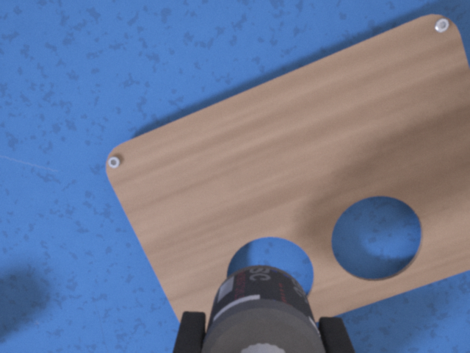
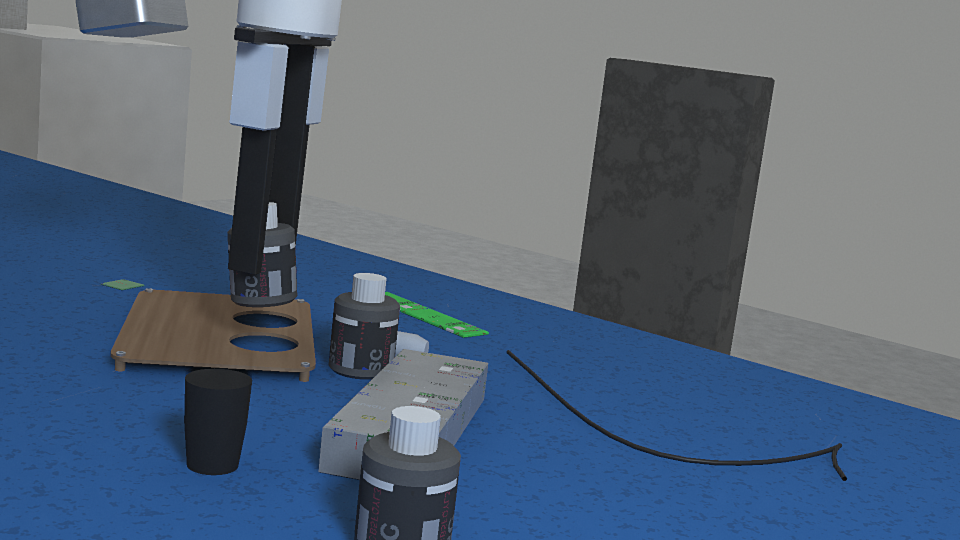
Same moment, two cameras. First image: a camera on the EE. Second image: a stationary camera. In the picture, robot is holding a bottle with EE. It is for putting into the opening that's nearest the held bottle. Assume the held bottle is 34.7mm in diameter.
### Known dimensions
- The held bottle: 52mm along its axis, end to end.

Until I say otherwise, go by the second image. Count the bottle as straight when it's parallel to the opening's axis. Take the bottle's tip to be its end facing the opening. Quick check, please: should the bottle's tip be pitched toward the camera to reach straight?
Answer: No
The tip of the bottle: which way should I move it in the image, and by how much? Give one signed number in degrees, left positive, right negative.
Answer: 7°
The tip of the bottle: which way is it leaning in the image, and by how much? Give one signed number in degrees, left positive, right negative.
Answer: -7°
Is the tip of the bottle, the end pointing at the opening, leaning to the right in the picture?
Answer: Yes
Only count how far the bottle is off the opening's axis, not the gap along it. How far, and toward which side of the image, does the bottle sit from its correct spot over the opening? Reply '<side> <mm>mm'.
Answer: left 1.6mm
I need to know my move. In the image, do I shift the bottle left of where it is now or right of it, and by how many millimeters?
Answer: Right of it, 1.6 mm
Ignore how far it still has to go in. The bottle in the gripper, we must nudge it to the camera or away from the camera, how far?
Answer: Away from the camera, 4.6 mm.
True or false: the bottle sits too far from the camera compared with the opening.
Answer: False
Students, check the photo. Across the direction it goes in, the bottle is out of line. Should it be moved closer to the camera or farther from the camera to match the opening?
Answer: Farther
